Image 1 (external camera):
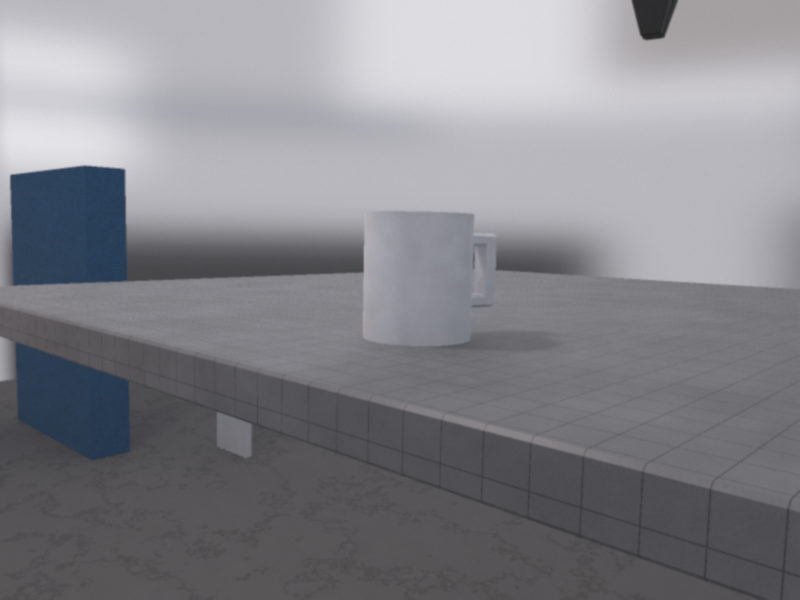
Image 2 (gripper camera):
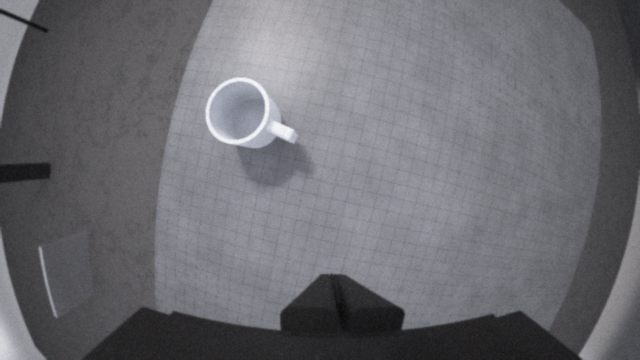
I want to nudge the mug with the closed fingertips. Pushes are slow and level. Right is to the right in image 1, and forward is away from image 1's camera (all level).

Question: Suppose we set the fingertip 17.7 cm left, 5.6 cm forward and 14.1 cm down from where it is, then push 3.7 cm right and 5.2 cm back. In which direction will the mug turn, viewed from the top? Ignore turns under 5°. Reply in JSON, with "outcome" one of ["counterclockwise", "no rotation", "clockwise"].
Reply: {"outcome": "clockwise"}
